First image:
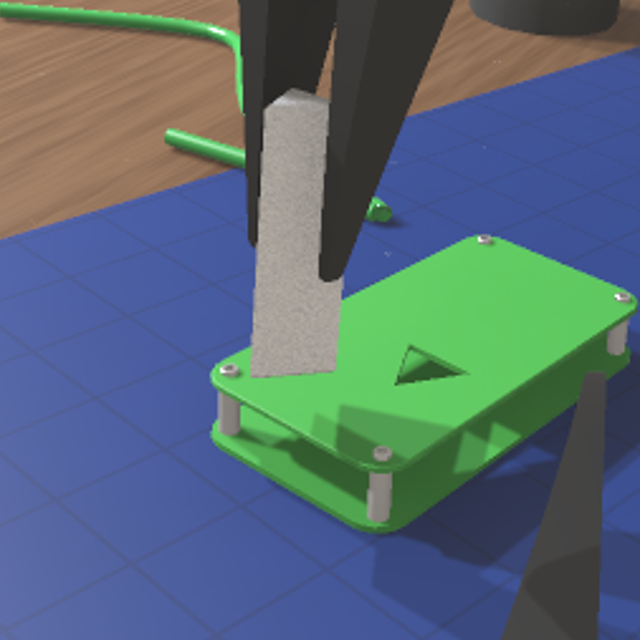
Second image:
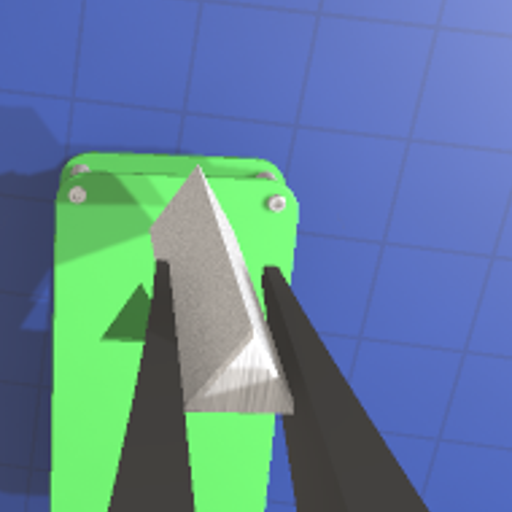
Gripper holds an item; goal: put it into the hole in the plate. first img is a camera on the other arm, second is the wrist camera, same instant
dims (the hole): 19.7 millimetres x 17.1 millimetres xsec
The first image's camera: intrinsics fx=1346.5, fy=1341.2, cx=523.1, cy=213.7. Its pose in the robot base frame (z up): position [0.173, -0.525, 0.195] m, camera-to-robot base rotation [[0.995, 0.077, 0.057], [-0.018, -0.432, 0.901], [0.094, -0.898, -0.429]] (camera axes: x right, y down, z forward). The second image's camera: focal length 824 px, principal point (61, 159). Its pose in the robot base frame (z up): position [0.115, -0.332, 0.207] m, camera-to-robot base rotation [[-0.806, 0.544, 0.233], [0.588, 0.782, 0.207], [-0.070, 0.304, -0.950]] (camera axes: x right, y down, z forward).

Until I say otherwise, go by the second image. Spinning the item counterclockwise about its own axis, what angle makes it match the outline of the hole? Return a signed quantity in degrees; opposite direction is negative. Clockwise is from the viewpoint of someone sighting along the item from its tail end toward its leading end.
0
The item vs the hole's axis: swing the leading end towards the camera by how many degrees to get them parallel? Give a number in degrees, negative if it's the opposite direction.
-7
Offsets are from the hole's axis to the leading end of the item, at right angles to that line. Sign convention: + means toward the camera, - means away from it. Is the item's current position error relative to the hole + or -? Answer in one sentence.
The error is +.
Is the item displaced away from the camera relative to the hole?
No
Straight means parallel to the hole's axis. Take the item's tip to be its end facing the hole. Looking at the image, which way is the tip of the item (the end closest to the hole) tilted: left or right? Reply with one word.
left
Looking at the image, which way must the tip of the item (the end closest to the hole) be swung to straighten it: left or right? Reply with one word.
right
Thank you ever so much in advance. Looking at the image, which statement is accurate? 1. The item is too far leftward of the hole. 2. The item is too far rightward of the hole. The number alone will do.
2
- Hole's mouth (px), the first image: (424, 367)
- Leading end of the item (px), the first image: (286, 366)
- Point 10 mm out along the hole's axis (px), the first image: (427, 332)
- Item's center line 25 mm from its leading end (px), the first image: (293, 261)
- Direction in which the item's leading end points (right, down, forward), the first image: [-0.11, 0.95, 0.31]
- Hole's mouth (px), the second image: (138, 322)
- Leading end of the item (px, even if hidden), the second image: (193, 207)
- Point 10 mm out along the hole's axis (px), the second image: (139, 342)
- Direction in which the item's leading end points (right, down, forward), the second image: [0.01, -0.42, 0.91]
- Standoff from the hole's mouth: 12.3 mm
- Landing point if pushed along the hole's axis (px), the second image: (189, 188)
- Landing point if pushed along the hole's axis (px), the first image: (285, 411)
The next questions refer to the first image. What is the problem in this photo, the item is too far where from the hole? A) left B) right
A
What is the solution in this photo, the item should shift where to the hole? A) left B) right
B
